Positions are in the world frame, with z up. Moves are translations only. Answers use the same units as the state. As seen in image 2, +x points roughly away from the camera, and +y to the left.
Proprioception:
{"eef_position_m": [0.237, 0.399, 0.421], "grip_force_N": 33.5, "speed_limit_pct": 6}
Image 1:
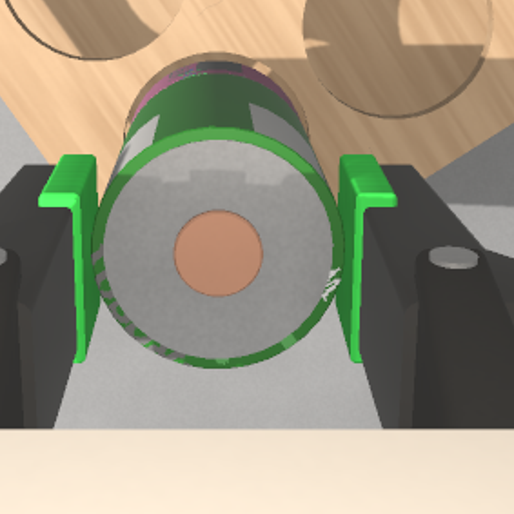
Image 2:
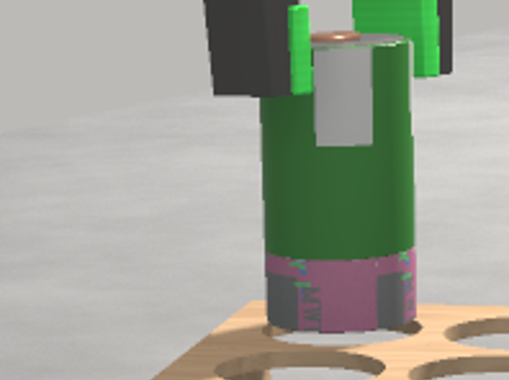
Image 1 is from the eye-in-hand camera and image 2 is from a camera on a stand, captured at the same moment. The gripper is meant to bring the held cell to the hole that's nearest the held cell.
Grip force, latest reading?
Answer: 33.5 N

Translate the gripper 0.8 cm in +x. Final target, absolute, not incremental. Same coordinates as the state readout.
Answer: [0.245, 0.399, 0.421]
